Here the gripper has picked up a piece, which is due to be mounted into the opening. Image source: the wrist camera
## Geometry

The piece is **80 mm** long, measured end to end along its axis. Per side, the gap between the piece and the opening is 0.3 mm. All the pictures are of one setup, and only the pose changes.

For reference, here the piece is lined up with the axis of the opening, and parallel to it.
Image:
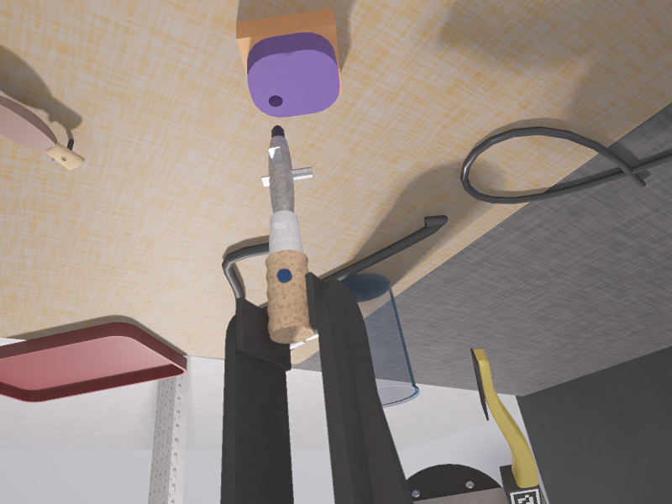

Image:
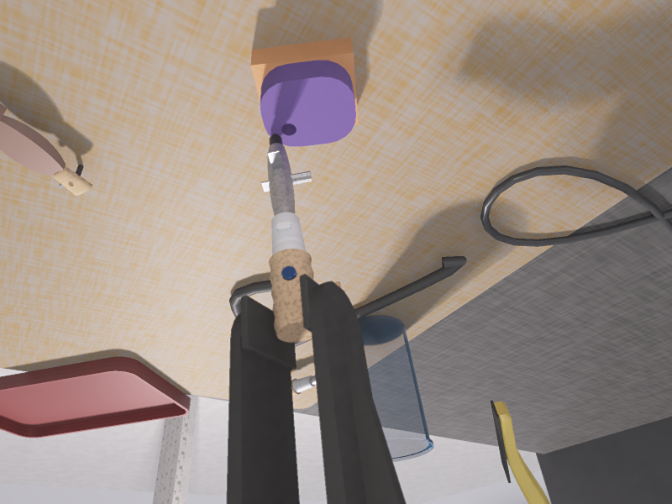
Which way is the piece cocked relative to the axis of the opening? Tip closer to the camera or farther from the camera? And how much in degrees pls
closer, 1°
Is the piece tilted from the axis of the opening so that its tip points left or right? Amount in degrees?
left, 5°

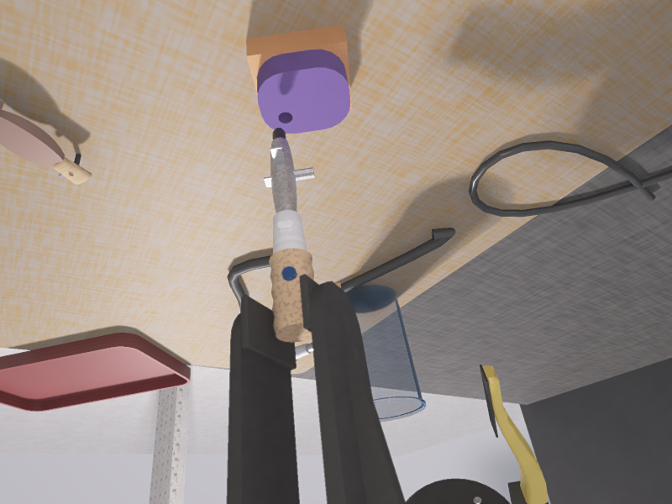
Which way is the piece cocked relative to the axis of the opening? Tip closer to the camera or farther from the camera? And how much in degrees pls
farther, 1°
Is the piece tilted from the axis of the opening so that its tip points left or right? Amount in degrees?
left, 1°

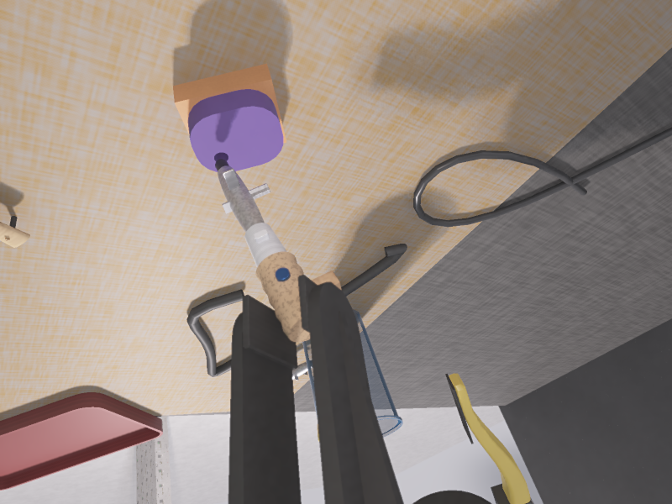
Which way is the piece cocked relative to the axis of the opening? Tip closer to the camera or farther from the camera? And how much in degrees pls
farther, 6°
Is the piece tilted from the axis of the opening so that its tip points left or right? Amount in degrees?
left, 11°

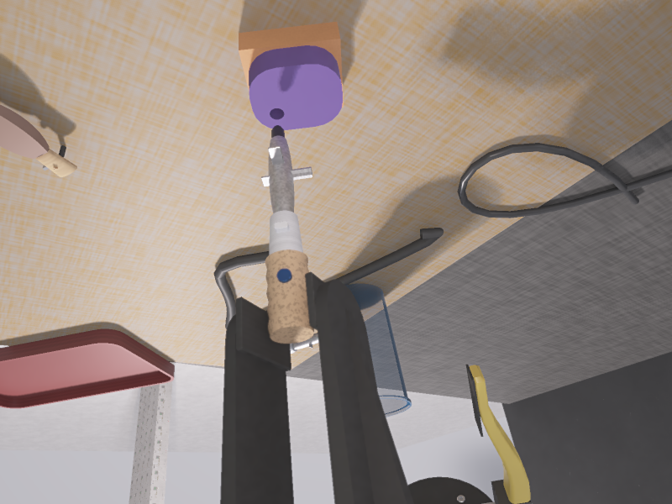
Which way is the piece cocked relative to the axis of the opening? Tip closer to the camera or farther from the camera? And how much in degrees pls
0°
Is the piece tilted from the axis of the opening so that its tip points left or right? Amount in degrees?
0°

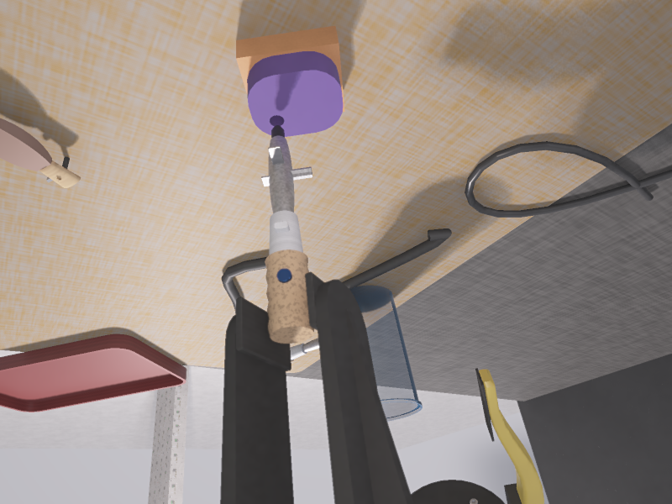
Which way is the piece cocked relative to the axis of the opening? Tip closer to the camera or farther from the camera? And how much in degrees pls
0°
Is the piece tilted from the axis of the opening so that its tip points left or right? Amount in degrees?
0°

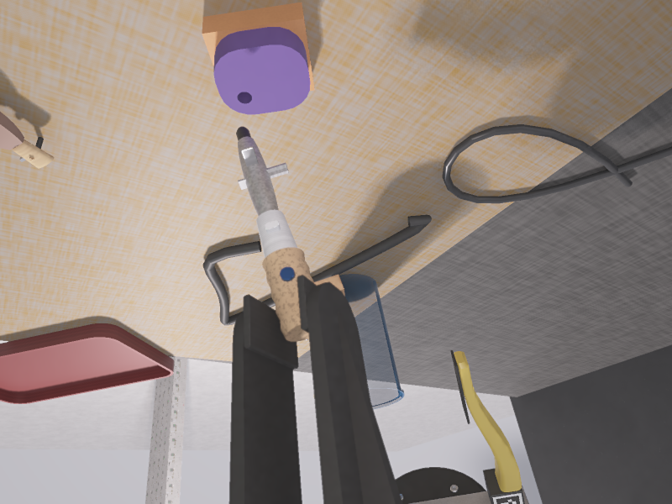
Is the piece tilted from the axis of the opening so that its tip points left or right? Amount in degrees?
left, 12°

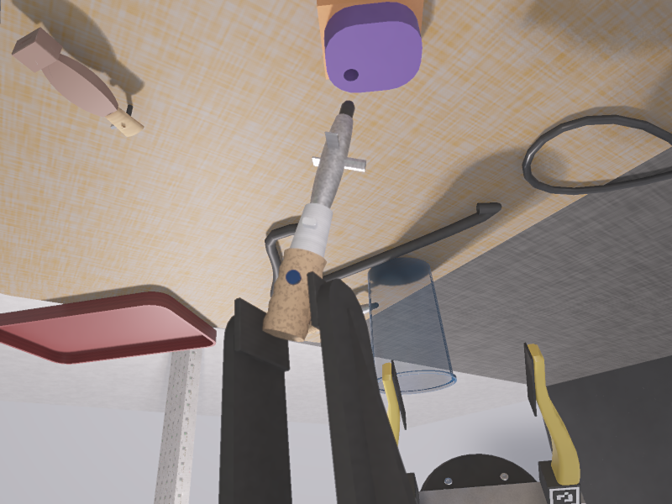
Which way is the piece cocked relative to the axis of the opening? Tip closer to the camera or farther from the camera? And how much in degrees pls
closer, 7°
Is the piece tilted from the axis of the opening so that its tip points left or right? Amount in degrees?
right, 17°
